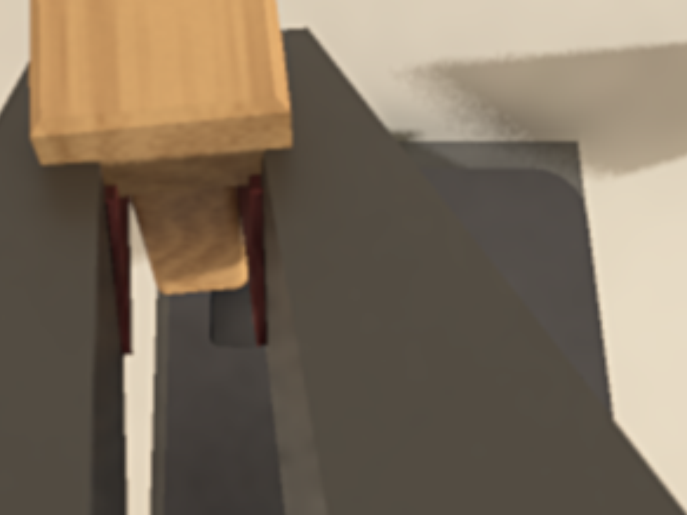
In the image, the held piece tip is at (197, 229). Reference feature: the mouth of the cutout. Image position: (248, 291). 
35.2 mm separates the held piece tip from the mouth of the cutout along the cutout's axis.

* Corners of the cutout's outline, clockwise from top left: (210, 238), (285, 238), (287, 347), (209, 347)
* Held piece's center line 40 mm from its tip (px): (158, 41)
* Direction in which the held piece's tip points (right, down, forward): [0.11, 0.53, 0.84]
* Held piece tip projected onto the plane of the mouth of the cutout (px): (212, 323)
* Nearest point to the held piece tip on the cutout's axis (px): (241, 191)
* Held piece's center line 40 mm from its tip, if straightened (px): (172, 61)

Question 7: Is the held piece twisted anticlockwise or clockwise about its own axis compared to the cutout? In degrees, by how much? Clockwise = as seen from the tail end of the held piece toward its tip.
Anticlockwise, 5°

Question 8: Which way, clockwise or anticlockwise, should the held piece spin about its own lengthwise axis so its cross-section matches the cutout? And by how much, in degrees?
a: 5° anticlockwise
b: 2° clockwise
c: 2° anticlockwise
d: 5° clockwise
d

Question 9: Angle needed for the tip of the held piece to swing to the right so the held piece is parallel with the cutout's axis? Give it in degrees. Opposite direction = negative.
-1

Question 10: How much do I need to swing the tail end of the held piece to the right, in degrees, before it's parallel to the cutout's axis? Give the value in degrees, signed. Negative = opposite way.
+1

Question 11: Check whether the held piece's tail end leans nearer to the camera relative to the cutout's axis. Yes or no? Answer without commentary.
No

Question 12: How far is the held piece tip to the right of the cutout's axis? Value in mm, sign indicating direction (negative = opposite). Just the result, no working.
-5.1

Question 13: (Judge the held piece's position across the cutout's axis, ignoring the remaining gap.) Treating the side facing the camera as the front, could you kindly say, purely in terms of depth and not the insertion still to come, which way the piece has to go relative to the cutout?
Toward the back
